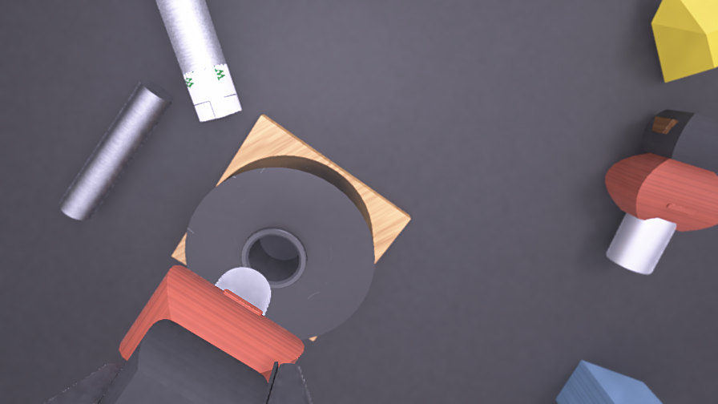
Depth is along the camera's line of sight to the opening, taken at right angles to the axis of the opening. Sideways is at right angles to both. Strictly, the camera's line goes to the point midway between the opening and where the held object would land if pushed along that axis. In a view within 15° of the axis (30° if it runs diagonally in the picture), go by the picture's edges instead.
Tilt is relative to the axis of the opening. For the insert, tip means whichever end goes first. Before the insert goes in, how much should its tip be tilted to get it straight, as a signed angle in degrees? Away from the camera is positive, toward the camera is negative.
-7°

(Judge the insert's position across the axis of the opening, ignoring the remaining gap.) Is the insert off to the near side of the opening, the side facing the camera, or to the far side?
far

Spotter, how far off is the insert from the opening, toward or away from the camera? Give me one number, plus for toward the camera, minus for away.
-3 mm

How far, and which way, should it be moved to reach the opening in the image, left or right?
5 mm right

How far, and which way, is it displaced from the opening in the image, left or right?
5 mm left
